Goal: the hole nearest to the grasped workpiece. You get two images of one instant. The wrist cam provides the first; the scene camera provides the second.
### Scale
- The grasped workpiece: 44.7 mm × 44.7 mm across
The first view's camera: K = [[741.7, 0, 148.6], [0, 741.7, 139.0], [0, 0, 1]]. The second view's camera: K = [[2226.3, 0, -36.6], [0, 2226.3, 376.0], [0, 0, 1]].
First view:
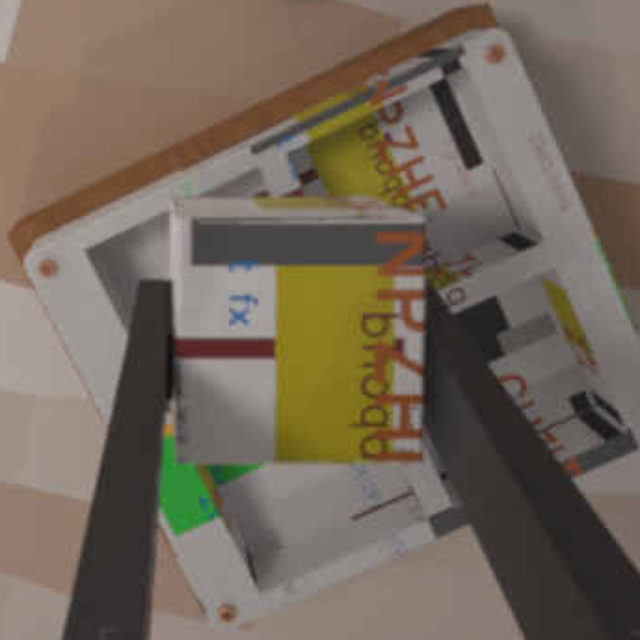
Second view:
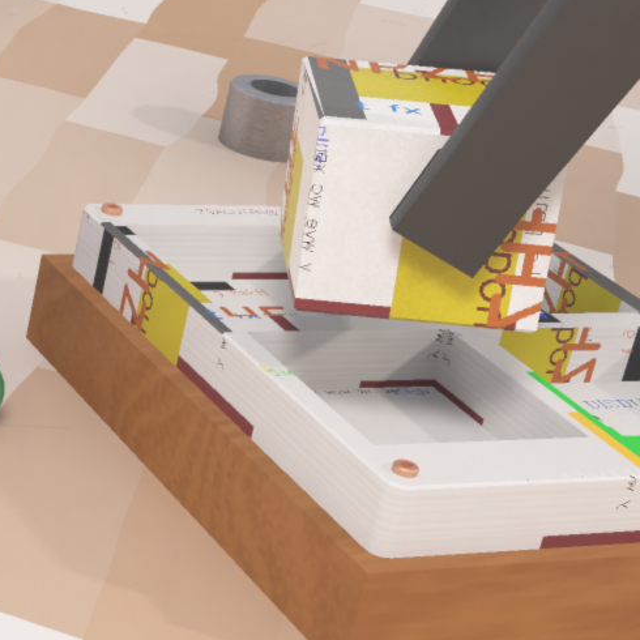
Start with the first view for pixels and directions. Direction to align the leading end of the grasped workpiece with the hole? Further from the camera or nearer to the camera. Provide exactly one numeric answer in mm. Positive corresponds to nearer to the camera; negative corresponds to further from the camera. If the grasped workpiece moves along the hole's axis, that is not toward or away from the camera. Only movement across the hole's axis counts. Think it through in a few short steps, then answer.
The first view: leading end at [267, 293], hole at [212, 293]
The second view: leading end at [400, 280], hole at [413, 383]
Let g be the gap along the axis, d the offset away from the first view's camera, and s the offset to the right in the first view
s ≈ 12.3 mm
In the first view it looks 3.0 mm out along the axis: 0.33 g + 0.94 d - 0.09 s = 3.0
In the second view it looks 18.6 mm out along the axis: 0.93 g + 0.2 d + 0.31 s = 18.6
Solving: g = 16.2 mm, d = -1.3 mm
So: -1.3

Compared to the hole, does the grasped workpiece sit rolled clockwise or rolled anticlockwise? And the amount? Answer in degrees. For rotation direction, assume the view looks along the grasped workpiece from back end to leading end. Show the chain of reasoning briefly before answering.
Across its leading end, its midline runs from [173, 293] to [361, 293]
Matched to the hole, that would run from [182, 335] to [352, 252]
So it's rolled about 26° clockwise
So: 26 degrees clockwise

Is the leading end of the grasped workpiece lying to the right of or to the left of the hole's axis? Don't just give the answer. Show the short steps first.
Leading end at [267, 293], hole at [212, 293]
Gap along the axis ≈ 16.1 mm
Pushed straight in, it lands at [257, 272]
Its miss has a component of 48.9 px to the right
Scale that way ≈ 3.99 px/mm
Offset = 48.9 / 3.99 = 12.3 mm
So: Right

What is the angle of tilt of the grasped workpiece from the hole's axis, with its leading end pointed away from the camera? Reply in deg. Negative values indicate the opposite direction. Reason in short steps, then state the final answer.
Leading end at [267, 293]
30 mm back along its center line: [293, 331]
If it were straight, that would be at [291, 345]
The difference has a component of 12.2 px nearer to the camera
At about 5.09 px/mm, that's 12.2 / 5.09 = 2.4 mm
Its back end leans asin(2.4 / 30) = 5° that way, so its leading end points further from the camera
So: 5
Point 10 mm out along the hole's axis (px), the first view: [216, 306]
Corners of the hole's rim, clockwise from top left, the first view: [83, 250], [259, 166], [340, 335], [168, 415]
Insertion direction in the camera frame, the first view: [0.01, -0.12, 0.99]
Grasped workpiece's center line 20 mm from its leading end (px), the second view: [416, 182]
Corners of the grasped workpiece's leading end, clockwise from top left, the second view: [282, 233], [495, 253], [530, 332], [297, 310]
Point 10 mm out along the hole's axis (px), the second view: [426, 336]
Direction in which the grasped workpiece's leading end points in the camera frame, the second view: [-0.07, 0.91, 0.40]
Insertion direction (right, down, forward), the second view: [-0.16, 0.90, 0.41]
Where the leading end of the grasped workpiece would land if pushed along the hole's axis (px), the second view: [380, 355]

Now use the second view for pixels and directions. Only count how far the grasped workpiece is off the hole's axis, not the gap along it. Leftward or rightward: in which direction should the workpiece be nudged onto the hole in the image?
Rightward
